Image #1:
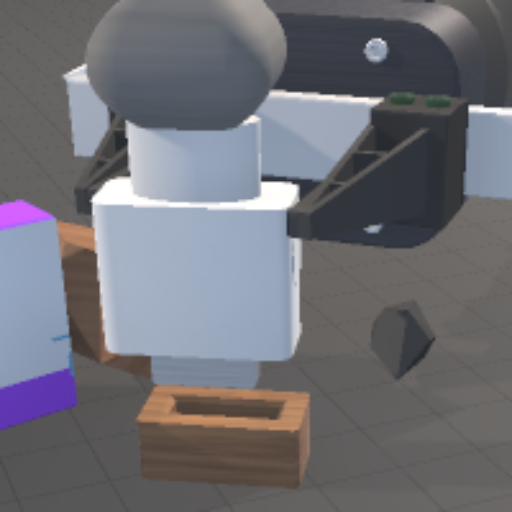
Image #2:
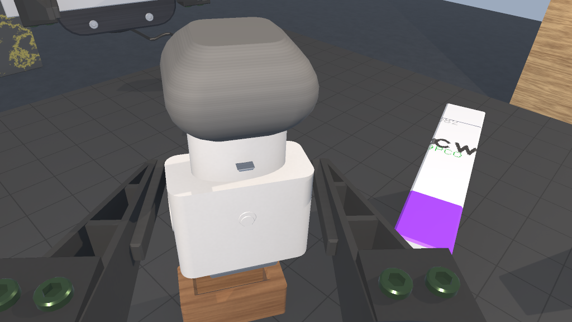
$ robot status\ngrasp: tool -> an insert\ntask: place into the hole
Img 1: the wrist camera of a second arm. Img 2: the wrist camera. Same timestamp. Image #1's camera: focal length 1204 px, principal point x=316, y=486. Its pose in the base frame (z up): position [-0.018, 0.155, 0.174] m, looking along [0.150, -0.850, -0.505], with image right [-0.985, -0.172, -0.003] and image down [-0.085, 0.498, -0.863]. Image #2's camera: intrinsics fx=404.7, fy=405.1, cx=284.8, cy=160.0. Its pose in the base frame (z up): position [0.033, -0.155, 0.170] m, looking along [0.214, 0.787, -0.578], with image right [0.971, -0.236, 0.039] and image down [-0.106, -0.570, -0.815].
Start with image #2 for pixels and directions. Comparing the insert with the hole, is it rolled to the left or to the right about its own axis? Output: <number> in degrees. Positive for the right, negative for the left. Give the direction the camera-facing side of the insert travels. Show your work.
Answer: Across its leading end, its midline runs from x=210, y=271 to x=273, y=258
Matched to the hole, that would run from x=210, y=271 to x=273, y=259
So it's rolled about 1° to the right
=> +1

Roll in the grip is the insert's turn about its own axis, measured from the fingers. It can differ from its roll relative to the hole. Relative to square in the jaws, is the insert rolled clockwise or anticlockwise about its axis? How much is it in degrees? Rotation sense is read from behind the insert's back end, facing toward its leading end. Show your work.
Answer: Across its leading end, its midline runs from x=210, y=271 to x=273, y=258
Square in the fingers, that would run from x=210, y=266 to x=274, y=264
So it's rolled about 13° anticlockwise
=> Anticlockwise, 13°

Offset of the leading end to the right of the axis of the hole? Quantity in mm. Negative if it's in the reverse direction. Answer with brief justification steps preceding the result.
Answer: Leading end at x=242, y=265, hole at x=231, y=276
Gap along the axis ≈ 5.4 mm
Pushed straight in, it lands at x=243, y=275
Its miss has a component of 11.7 px to the right
Scale that way ≈ 3.03 px/mm
Offset = 11.7 / 3.03 = 3.9 mm
=> +3.9

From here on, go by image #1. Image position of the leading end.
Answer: x=206, y=381

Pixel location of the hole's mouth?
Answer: x=224, y=407

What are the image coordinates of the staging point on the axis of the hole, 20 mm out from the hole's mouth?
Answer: x=220, y=318

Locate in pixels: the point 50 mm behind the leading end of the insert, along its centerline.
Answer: x=193, y=141

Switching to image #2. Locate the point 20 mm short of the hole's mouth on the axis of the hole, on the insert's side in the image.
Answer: x=229, y=233

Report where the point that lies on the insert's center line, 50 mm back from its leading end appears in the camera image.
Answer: x=238, y=134

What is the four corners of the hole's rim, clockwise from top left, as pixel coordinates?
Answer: x=195, y=275, x=262, y=262, x=267, y=277, x=197, y=292

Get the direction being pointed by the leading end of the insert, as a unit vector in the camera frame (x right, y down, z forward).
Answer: [-0.04, 0.81, 0.58]

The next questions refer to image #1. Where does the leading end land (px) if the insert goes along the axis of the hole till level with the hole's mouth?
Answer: x=207, y=404

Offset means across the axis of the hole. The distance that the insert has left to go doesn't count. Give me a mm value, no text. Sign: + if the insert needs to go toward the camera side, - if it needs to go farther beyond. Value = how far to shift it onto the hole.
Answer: 1.5

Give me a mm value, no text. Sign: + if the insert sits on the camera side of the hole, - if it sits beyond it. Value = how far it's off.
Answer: -1.5
